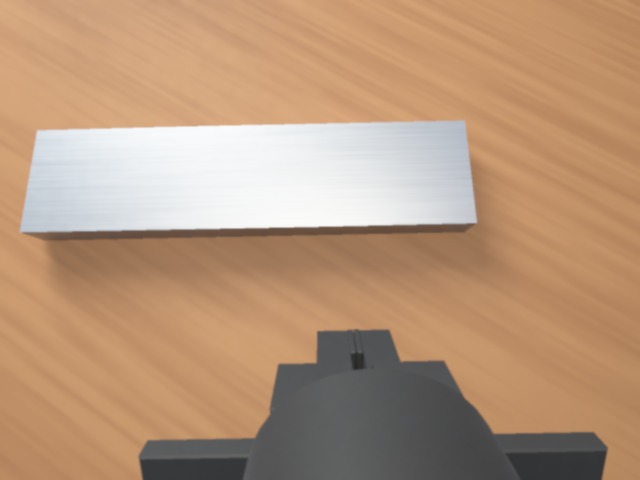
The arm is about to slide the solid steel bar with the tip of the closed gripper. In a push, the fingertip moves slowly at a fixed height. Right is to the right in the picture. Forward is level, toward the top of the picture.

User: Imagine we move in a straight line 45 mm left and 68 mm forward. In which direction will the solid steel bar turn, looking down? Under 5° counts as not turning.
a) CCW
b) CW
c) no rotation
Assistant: c

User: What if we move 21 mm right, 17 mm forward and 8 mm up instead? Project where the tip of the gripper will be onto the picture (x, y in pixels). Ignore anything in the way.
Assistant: [412, 300]

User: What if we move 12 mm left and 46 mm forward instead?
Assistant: [320, 231]
